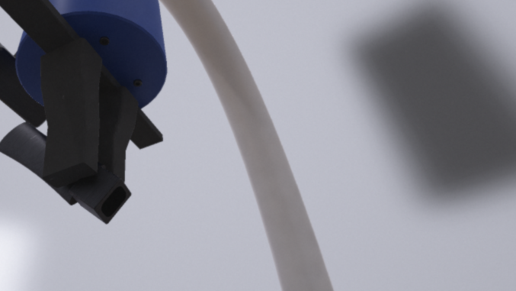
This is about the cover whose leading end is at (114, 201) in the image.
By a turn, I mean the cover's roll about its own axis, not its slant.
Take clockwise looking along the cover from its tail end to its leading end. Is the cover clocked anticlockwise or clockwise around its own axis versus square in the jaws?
anticlockwise
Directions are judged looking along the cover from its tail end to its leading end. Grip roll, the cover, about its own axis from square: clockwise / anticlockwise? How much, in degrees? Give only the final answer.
anticlockwise, 10 degrees
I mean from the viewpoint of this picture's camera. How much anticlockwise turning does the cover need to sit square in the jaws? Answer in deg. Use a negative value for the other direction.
10
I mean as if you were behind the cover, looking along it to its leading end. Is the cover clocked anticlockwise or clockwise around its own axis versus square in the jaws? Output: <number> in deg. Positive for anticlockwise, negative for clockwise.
10
